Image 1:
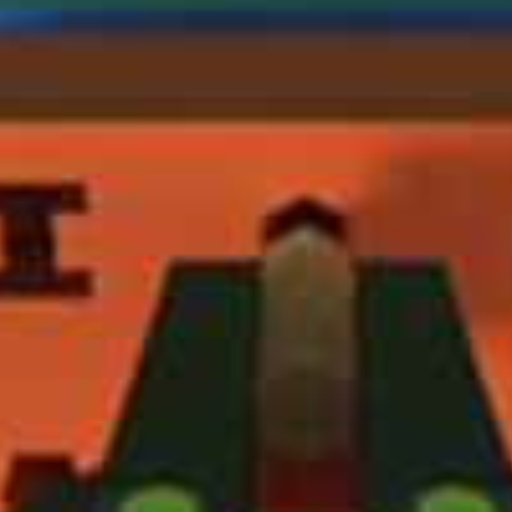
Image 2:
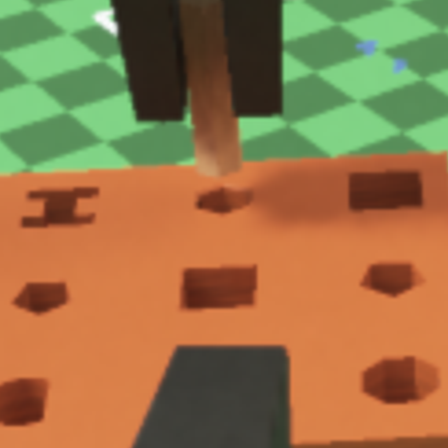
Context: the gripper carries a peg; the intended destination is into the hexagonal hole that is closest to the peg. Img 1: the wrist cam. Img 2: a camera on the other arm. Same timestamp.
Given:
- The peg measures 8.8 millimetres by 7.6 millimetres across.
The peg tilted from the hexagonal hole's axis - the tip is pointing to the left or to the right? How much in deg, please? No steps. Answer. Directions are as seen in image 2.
left, 0.2°
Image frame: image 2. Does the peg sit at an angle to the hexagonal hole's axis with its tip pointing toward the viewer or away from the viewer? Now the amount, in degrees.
0.0°
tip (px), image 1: [306, 269]
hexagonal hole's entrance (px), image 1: [306, 242]
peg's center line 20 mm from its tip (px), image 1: [307, 353]
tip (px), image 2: [219, 165]
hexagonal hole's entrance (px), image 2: [223, 198]
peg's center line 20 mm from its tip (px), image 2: [209, 60]
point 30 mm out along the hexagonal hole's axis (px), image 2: [207, 41]
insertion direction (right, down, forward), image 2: [0.02, 0.82, 0.57]
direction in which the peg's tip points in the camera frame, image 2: [0.02, 0.82, 0.57]
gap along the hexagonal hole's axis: 6.8 mm
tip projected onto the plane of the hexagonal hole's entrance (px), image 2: [223, 199]
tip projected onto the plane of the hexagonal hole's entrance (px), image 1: [306, 245]
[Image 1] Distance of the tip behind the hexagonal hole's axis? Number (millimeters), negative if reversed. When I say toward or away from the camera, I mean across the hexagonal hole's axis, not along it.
0.4
